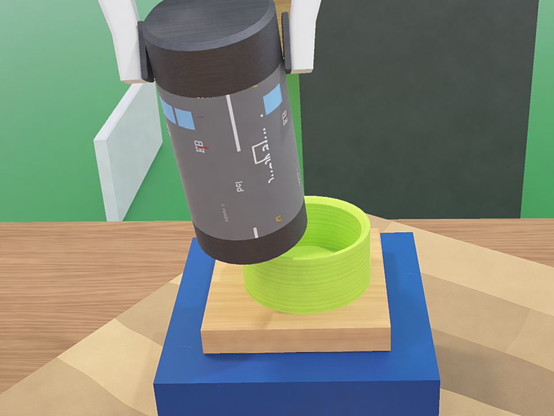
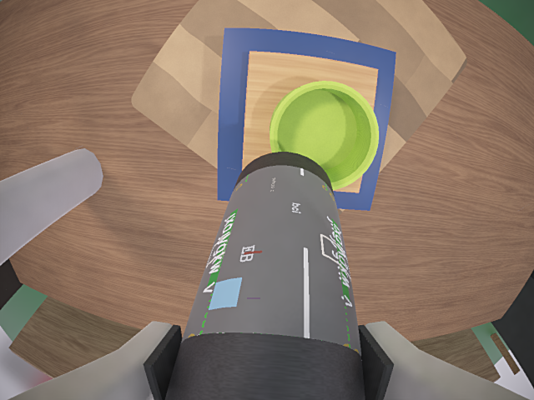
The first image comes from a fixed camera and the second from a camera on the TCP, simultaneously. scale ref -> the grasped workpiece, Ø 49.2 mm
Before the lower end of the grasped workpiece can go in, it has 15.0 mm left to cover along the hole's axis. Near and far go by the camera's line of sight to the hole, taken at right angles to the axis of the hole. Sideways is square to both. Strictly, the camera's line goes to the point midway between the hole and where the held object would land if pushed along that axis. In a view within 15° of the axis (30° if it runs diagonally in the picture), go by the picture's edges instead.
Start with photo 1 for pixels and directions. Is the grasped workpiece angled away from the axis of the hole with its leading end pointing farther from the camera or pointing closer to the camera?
farther
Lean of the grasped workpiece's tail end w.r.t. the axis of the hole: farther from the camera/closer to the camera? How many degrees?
closer, 12°
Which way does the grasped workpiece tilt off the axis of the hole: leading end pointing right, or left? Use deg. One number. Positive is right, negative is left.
5
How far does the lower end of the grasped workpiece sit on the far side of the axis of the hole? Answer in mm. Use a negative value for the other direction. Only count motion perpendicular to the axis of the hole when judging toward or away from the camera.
-27.1
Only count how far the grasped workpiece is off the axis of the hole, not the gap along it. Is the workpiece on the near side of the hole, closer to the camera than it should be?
Yes
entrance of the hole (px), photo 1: (304, 225)
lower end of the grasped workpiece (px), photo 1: (252, 229)
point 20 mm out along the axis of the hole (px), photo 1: (302, 188)
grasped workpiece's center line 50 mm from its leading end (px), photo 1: (233, 135)
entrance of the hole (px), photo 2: (326, 137)
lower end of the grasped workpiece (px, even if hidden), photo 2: (283, 194)
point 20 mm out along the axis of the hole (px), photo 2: (336, 144)
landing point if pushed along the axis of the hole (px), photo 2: (282, 184)
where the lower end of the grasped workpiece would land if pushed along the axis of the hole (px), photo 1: (254, 258)
